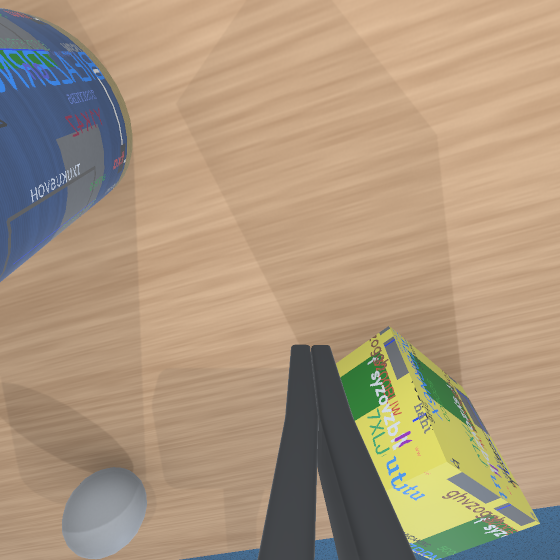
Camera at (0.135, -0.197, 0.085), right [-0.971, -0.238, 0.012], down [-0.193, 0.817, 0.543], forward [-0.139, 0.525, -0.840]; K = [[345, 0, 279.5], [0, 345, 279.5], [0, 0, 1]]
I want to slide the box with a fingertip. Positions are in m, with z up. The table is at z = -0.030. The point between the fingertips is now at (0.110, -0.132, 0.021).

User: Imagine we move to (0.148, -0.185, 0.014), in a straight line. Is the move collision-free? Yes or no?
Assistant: Yes

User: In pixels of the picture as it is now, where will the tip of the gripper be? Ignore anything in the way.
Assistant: (189, 110)
